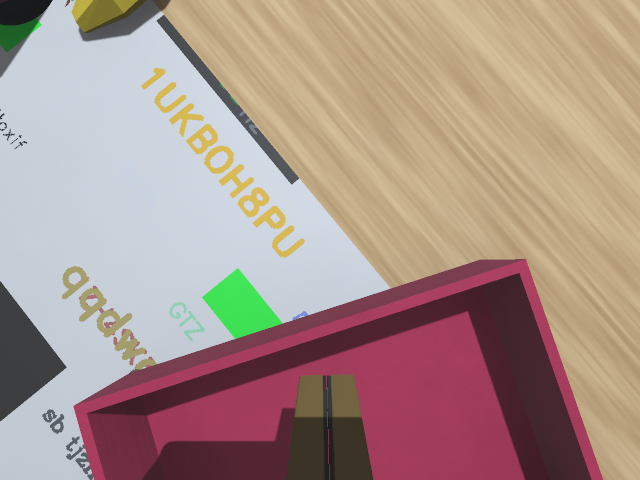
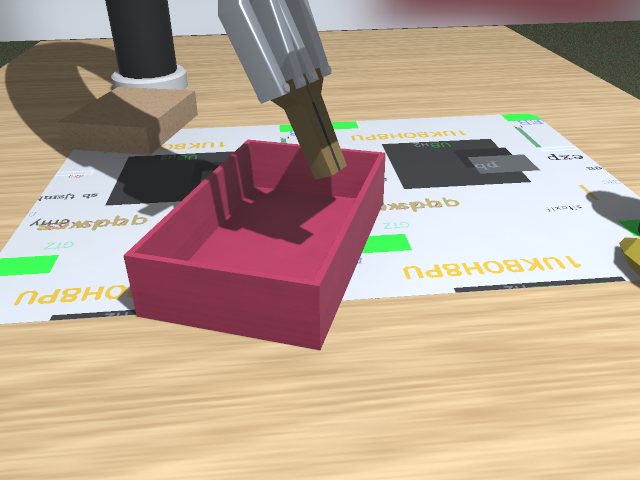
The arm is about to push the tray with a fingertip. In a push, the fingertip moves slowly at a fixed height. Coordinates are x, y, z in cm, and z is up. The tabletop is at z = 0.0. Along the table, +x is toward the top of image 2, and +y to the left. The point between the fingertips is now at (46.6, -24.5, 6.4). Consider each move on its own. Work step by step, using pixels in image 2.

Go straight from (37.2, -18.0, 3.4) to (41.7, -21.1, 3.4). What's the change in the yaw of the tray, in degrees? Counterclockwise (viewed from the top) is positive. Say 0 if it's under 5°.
Center of mass: (277, 233)
Path: (199, 312) to (272, 260)
Looking along the push, its line passes 3.8 cm right of the center of mass.
Pushing on the right turns it counterclockwise.
Answer: 7

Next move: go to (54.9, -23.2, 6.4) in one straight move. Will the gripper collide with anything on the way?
Path of the gripper's tip: (330, 172) to (311, 125)
Height above the table: 6.4 cm to 6.4 cm
Nothing is in the way.
Answer: No

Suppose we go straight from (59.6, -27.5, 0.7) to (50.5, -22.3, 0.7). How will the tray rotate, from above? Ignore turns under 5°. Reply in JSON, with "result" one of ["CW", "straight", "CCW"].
Center of mass: (277, 233)
Path: (364, 169) to (300, 223)
Looking along the push, its line passes 0.1 cm left of the center of mass.
That leaves almost no lever to turn it.
Answer: {"result": "straight"}
